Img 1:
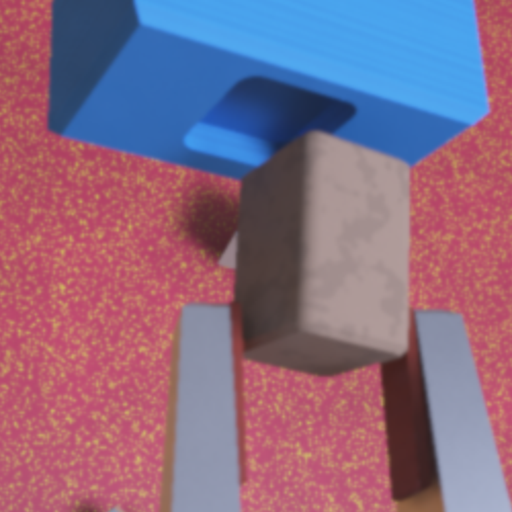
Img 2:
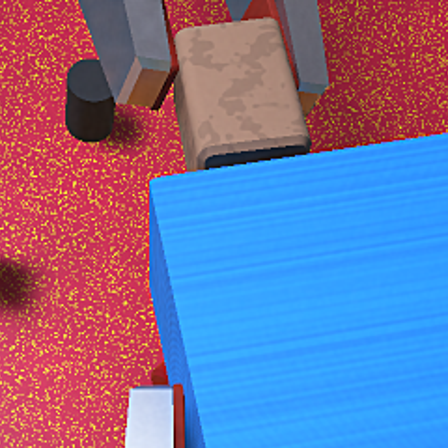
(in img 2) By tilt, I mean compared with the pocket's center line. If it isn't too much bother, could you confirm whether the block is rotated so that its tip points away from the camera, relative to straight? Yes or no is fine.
No
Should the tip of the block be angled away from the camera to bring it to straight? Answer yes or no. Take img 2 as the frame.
yes
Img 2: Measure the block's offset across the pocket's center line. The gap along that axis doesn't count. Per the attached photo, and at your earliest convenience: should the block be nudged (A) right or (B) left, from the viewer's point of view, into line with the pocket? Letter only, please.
A
